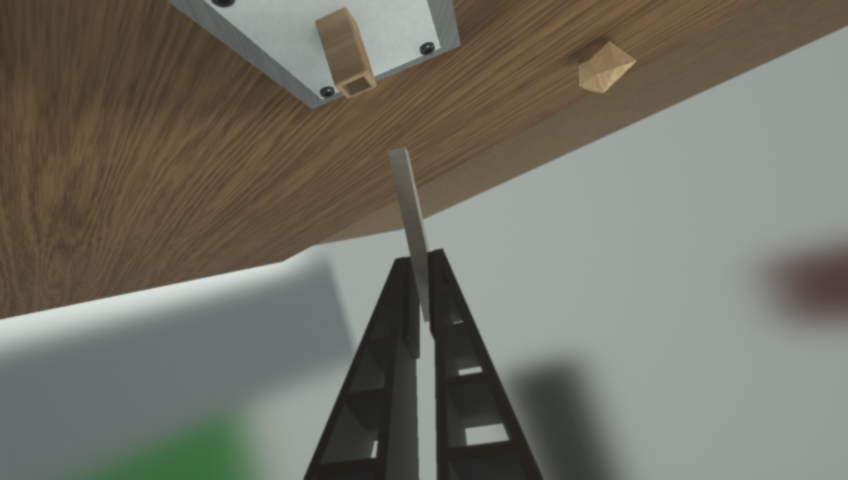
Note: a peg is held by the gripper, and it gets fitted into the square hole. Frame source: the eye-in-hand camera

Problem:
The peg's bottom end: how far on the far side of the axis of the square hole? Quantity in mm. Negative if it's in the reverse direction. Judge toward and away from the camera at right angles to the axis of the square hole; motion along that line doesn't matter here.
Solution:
39.1

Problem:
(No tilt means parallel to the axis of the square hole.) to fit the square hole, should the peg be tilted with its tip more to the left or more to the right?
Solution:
left

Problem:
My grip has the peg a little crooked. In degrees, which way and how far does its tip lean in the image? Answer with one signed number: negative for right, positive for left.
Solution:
-6°

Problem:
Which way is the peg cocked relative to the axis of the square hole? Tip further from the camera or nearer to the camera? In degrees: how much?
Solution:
1° nearer
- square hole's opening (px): [356, 86]
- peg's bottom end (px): [398, 151]
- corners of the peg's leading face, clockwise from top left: [388, 151], [404, 146], [408, 151], [392, 155]
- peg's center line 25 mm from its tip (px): [410, 206]
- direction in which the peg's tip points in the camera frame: [-0.21, -0.97, 0.09]
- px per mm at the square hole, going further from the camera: 1.5
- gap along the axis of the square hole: 12.8 mm
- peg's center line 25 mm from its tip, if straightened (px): [415, 205]
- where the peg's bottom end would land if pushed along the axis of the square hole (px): [389, 124]
